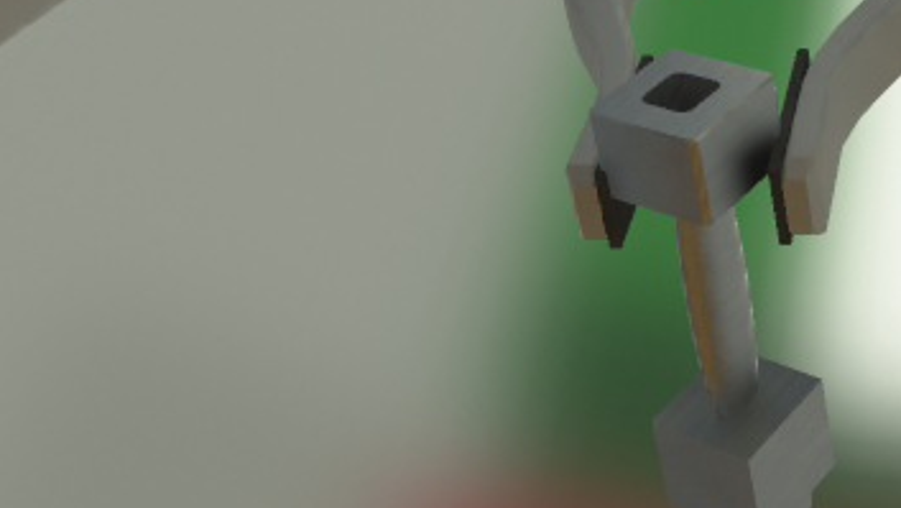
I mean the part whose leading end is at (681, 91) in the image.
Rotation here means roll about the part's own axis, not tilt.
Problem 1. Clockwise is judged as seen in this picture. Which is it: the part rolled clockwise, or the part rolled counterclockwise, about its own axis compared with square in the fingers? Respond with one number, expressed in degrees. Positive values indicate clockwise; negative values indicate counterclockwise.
27
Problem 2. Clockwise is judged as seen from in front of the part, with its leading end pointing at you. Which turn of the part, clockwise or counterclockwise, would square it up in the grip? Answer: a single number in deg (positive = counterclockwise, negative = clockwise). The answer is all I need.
27
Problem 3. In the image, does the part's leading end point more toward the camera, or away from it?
toward
